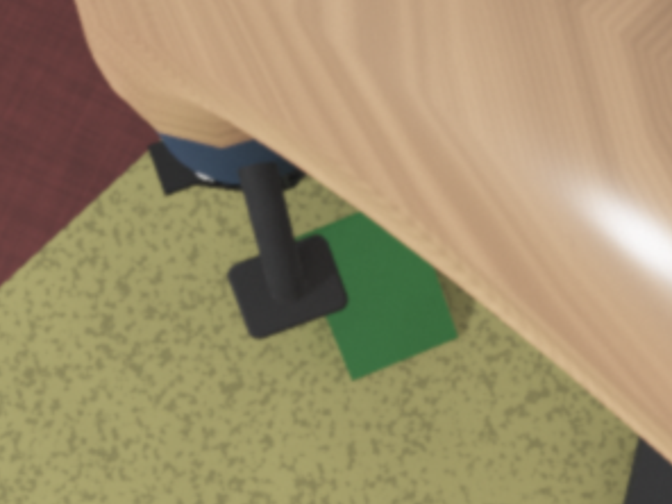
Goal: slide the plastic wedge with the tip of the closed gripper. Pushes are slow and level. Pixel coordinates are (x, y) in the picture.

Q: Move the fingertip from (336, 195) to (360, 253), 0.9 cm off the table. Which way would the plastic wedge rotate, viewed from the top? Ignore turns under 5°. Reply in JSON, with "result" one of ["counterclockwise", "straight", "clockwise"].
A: {"result": "straight"}
